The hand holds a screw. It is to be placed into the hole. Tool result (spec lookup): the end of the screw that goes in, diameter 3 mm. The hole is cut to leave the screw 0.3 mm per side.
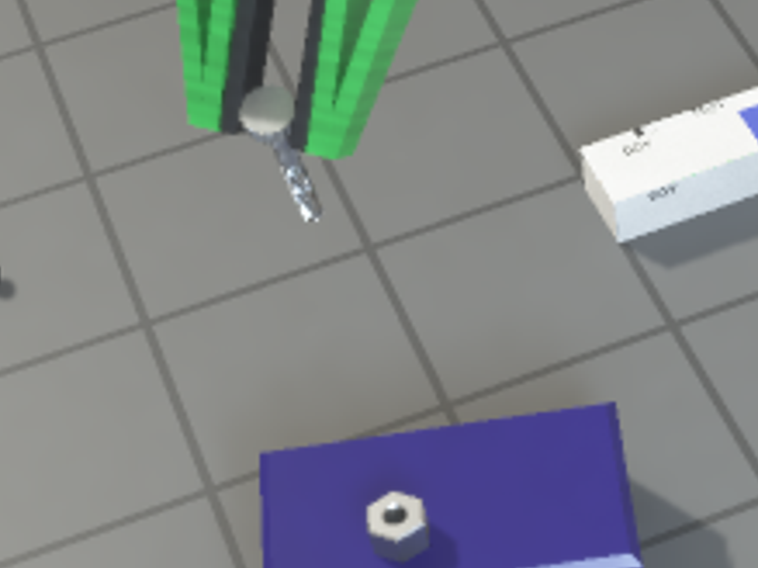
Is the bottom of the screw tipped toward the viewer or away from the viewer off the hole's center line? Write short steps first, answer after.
If it were straight, the screw would be seen about 48° from end-on
It's seen about 33° from end-on
Its rear end leans 48 - 33 = 15° toward the viewer, so its bottom points away from the viewer
Answer: Away
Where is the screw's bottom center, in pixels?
(312, 213)
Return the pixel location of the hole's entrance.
(394, 514)
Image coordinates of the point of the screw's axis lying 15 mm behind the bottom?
(286, 153)
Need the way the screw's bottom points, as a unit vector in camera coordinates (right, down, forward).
[0.05, 0.33, 0.94]
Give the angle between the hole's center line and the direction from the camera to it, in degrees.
39
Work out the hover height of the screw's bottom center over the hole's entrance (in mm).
66.7
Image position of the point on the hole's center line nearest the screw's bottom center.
(312, 212)
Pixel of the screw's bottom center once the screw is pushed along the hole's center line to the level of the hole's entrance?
(395, 515)
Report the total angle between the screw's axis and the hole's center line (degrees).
16
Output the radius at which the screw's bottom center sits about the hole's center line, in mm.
0.2
